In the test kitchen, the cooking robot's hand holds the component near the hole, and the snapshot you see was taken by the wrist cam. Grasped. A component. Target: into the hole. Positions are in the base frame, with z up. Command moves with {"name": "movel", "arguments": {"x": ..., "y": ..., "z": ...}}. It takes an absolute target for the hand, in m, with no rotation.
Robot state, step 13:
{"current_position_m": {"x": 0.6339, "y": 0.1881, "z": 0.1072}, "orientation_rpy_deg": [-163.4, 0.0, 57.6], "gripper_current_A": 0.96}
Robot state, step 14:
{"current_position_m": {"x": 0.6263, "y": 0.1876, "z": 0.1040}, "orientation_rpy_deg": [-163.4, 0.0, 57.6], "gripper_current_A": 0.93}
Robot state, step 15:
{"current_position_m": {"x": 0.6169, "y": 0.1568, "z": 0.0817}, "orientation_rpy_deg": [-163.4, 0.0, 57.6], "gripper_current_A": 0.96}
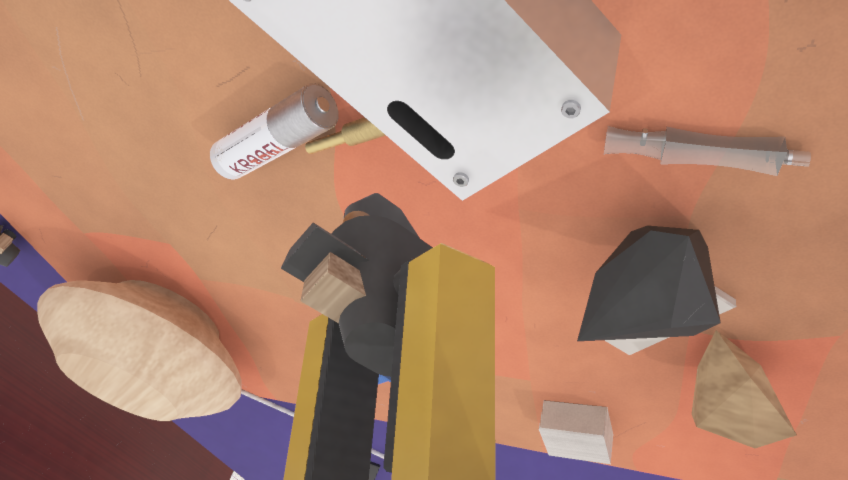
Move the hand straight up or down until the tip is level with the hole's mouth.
{"name": "movel", "arguments": {"x": 0.6169, "y": 0.1568, "z": 0.0590}}
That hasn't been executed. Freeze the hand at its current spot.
{"name": "movel", "arguments": {"x": 0.6169, "y": 0.1568, "z": 0.0817}}
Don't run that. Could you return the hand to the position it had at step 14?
{"name": "movel", "arguments": {"x": 0.6263, "y": 0.1876, "z": 0.1040}}
